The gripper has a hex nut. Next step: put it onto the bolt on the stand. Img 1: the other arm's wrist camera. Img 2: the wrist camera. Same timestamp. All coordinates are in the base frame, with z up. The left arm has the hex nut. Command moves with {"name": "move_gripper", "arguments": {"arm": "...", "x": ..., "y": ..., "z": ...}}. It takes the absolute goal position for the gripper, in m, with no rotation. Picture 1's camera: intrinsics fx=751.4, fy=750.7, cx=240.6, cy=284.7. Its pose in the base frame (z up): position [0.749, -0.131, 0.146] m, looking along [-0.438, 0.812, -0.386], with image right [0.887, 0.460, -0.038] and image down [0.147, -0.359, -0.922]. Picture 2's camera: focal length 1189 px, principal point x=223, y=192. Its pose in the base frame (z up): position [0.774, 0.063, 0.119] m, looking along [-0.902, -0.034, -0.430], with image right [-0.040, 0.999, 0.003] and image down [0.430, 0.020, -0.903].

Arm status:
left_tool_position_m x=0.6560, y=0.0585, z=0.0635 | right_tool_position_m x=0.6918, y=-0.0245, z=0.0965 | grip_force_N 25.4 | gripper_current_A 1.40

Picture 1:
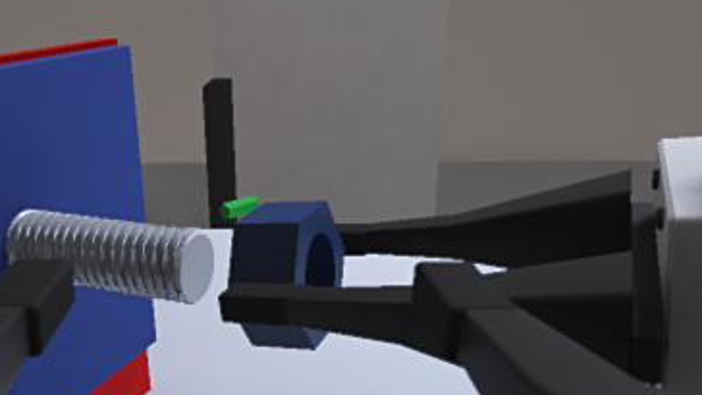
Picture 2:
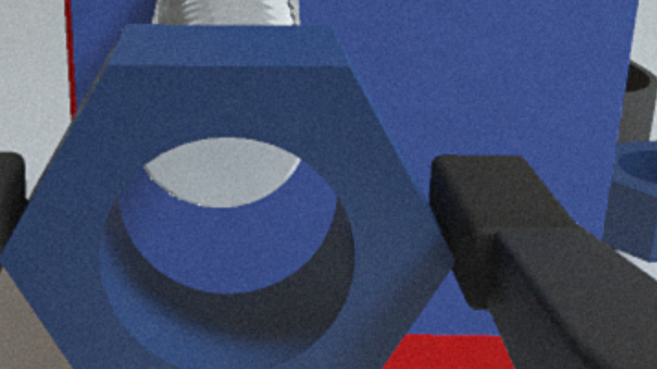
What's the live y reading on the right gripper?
-0.0245 m

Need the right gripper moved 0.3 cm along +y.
{"name": "move_gripper", "arguments": {"arm": "right", "x": 0.6918, "y": -0.0215, "z": 0.0965}}
